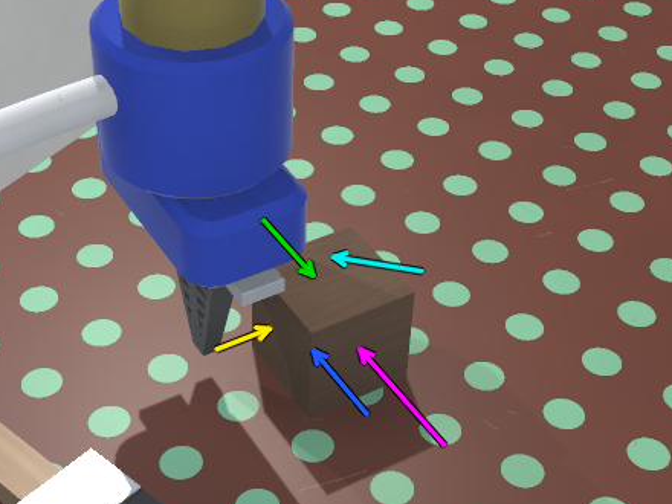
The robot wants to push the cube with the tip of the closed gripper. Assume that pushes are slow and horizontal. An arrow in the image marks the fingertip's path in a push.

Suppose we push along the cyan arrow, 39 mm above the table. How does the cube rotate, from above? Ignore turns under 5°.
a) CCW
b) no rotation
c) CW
a
